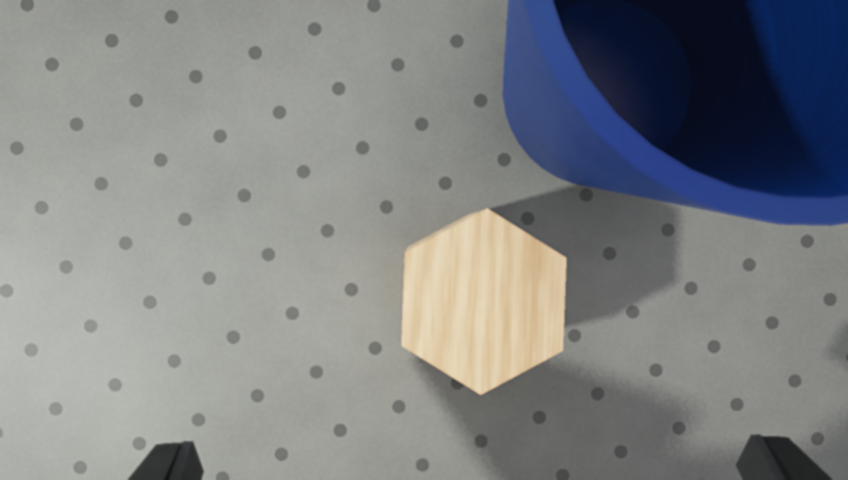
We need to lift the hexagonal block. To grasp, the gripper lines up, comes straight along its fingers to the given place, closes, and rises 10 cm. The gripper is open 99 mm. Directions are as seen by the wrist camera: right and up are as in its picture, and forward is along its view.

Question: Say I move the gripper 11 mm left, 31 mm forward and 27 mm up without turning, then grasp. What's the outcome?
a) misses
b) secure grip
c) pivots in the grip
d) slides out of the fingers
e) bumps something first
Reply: b

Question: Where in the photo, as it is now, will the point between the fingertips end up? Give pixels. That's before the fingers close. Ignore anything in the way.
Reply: [416, 289]
